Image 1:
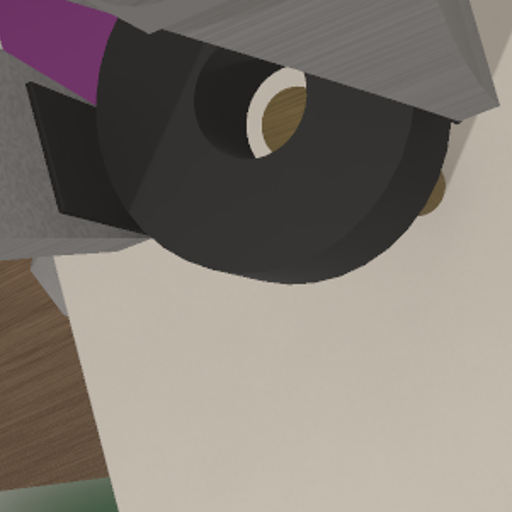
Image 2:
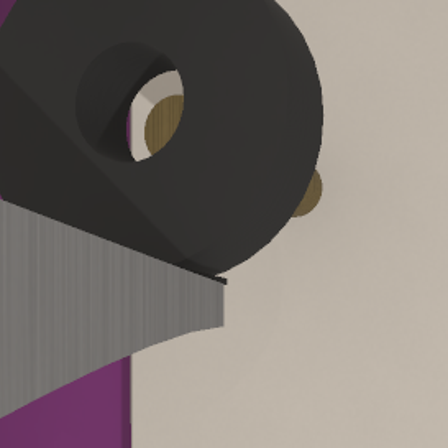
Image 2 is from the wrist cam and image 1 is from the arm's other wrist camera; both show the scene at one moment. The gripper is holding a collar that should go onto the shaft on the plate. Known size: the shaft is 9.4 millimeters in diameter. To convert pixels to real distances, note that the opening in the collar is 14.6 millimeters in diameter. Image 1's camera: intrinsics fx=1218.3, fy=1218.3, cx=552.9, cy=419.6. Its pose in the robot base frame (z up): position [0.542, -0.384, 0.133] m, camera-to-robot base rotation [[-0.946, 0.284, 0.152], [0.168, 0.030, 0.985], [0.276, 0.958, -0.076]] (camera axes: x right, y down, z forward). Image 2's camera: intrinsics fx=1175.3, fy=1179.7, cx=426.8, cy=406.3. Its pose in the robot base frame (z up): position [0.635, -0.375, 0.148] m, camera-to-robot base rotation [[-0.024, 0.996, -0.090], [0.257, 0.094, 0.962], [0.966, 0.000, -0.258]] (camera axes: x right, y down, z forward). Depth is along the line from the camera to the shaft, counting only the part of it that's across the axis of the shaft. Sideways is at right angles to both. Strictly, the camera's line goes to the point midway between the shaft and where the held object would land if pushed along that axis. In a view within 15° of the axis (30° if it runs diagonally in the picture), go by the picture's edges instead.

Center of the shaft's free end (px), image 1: (295, 123)
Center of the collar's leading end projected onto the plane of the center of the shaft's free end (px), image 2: (176, 126)
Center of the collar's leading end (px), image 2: (176, 125)
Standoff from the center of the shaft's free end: 0.2 mm
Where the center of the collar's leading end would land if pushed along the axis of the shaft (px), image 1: (299, 122)
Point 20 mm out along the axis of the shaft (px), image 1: (212, 80)
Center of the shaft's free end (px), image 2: (176, 130)
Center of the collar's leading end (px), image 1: (298, 122)
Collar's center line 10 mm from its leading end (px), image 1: (259, 102)
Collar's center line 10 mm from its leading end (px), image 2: (138, 107)
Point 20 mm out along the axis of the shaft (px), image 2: (95, 91)

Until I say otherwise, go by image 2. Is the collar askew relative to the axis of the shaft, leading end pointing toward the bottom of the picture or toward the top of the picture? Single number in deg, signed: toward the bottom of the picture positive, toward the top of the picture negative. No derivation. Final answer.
0
